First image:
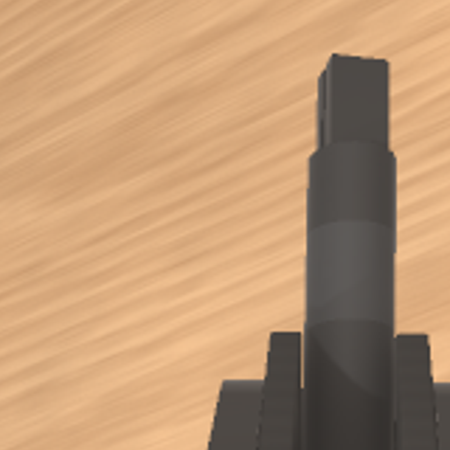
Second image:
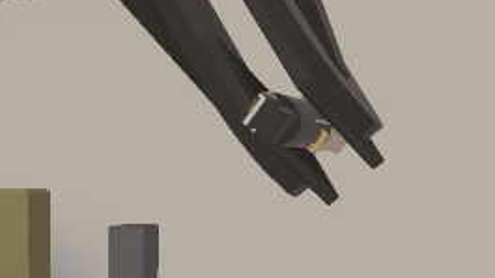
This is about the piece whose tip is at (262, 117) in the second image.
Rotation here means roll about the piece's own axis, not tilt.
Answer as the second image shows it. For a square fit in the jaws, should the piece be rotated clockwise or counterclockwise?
clockwise
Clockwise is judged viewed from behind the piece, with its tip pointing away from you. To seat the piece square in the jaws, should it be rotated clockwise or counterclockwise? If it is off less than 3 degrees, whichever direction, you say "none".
counterclockwise
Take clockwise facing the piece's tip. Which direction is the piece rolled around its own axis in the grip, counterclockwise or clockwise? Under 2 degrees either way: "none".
counterclockwise
